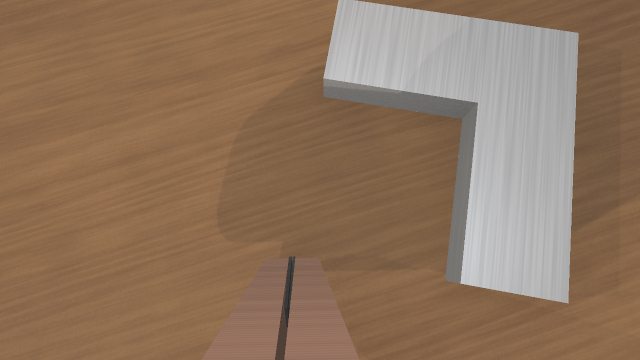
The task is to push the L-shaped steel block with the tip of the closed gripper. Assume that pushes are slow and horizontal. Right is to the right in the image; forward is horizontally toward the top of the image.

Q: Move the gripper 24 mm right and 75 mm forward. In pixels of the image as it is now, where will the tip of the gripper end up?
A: [366, 45]

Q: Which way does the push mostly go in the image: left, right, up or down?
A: up

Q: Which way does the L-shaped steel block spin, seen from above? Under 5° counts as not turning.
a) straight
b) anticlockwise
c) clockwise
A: c

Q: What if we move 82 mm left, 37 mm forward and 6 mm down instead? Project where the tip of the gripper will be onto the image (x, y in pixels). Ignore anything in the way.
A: [57, 156]

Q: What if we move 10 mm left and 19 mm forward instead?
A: [262, 204]
